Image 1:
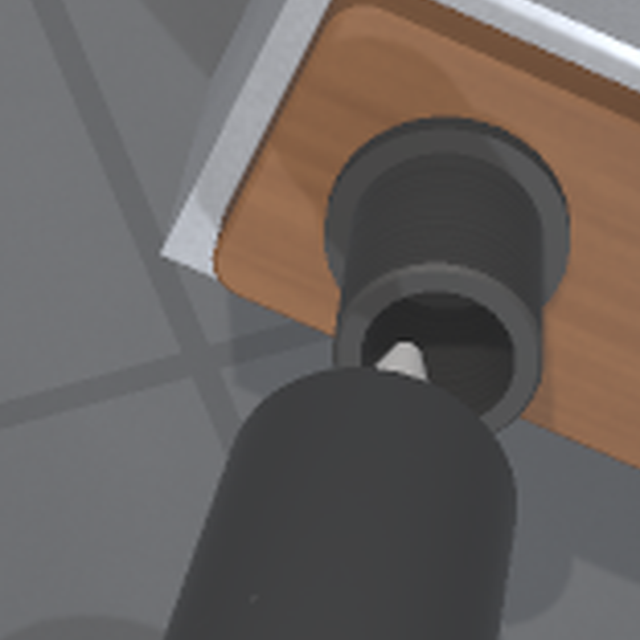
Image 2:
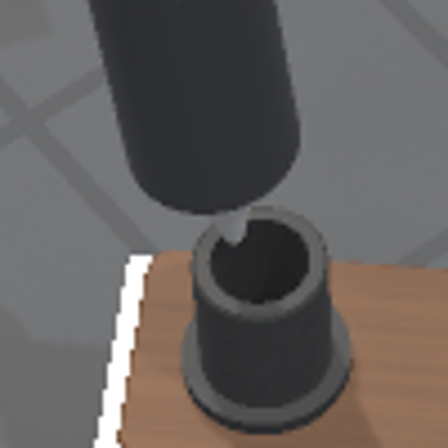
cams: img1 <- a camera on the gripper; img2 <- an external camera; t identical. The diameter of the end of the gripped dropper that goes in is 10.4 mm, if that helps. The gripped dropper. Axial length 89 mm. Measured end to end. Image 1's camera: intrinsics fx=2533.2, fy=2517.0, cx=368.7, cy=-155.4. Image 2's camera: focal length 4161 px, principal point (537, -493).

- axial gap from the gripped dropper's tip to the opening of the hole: 3.0 mm
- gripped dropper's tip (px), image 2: (234, 235)
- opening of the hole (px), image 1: (437, 359)
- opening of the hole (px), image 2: (259, 261)
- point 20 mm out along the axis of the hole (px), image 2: (251, 151)
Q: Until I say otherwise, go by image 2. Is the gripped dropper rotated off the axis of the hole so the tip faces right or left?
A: right
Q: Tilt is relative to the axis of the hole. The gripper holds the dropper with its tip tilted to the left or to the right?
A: The tip is tilted to the right.
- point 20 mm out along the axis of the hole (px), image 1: (425, 528)
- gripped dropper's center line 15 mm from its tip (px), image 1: (375, 476)
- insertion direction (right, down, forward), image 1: [0.06, -0.34, 0.94]
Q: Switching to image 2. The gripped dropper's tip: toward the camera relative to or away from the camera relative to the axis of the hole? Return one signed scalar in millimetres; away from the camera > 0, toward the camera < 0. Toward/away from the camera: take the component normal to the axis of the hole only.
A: 1.5
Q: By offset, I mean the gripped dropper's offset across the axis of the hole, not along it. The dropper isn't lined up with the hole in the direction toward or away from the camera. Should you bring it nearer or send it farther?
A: Nearer
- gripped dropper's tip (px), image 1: (406, 355)
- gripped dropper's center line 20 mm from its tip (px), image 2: (210, 126)
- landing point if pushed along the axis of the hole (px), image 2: (235, 251)
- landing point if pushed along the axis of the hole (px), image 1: (408, 332)
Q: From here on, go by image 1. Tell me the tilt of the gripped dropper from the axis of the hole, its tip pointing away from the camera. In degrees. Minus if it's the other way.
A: 1
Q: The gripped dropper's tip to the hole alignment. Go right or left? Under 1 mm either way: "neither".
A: right
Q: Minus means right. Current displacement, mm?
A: 2.2 mm
